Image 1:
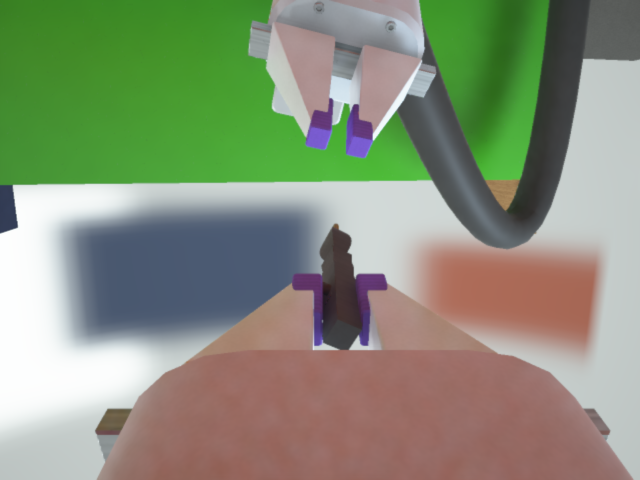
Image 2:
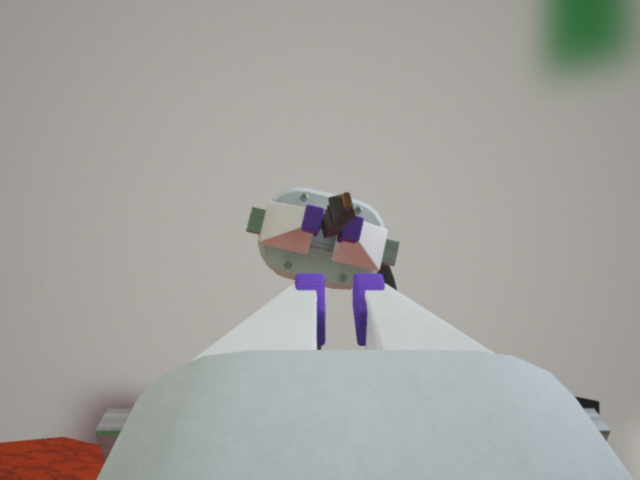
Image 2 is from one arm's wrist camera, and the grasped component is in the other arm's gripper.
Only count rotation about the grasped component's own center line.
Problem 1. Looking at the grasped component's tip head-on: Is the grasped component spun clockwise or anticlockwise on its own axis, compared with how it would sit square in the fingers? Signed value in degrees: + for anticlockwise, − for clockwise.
+27.0

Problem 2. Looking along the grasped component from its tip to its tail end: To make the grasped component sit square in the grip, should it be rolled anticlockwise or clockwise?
clockwise

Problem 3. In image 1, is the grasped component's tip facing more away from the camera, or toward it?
away
